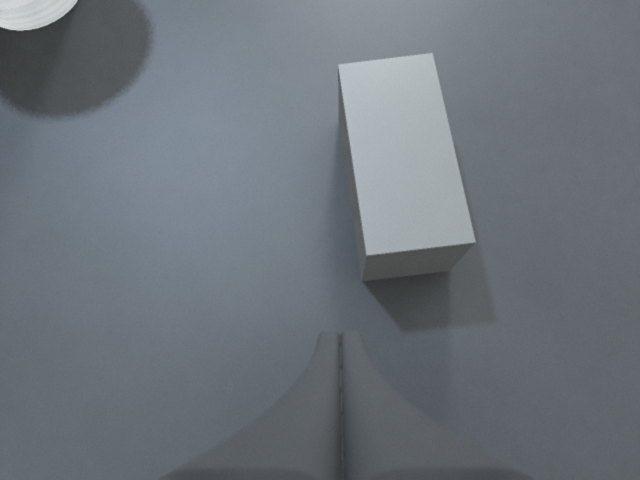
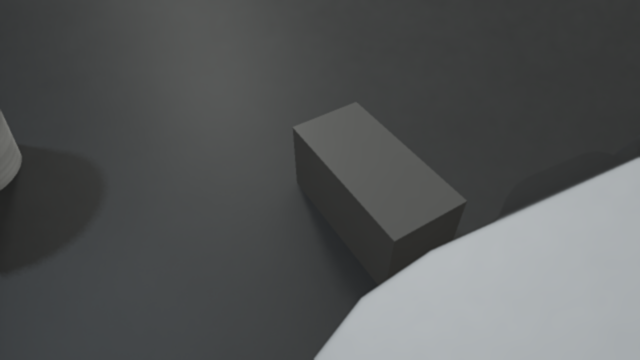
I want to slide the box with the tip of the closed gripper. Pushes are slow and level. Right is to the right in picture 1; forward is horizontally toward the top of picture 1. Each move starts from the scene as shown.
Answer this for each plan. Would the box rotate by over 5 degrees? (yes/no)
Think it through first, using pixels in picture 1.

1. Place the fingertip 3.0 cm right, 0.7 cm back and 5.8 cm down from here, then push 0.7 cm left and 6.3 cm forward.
Center of mass: (395, 171)
Path: (431, 394) to (400, 218)
The line of the push goes through the center of mass.
That leaves almost no lever to turn it.
Answer: no

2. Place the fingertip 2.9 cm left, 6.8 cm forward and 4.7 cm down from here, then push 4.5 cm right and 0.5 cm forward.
Center of mass: (395, 171)
Path: (259, 179) to (382, 164)
The line of the push goes through the center of mass.
That leaves almost no lever to turn it.
Answer: no

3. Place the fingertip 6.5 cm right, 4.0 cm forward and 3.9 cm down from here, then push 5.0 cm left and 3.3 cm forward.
Center of mass: (395, 171)
Path: (541, 241) to (382, 153)
Looking along the push, its line passes 0.3 cm left of the center of mass.
The fingertip meets that side 40° from head-on, so it slides along it, and the force ends up left of the center of mass.
That turns it clockwise.
Answer: yes

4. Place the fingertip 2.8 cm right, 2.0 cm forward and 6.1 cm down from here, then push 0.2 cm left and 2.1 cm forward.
Center of mass: (395, 171)
Path: (418, 316) to (408, 258)
The line of the push goes through the center of mass.
That leaves almost no lever to turn it.
Answer: no

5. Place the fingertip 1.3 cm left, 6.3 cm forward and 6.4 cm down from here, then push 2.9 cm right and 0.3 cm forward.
Center of mass: (395, 171)
Path: (304, 208) to (378, 199)
Looking along the push, its line passes 0.6 cm right of the center of mass.
Pushing on the right turns it counterclockwise.
Answer: yes
